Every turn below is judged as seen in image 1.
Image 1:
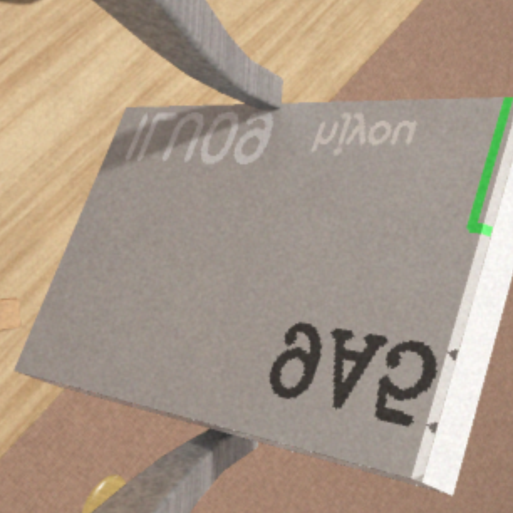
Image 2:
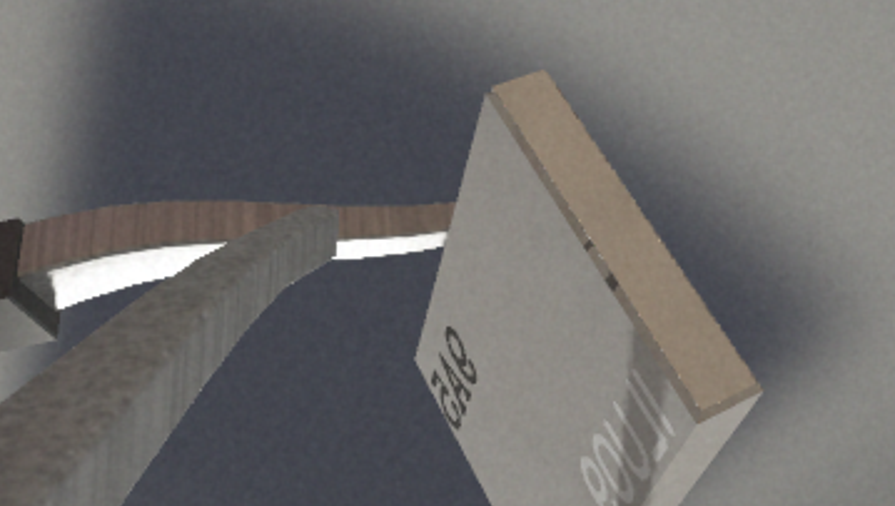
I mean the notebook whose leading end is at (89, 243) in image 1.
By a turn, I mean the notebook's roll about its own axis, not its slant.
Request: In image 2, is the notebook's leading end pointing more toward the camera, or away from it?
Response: Toward
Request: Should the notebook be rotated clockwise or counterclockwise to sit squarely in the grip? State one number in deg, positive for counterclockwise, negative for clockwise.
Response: +23
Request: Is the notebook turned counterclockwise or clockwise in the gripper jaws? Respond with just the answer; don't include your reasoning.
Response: Clockwise
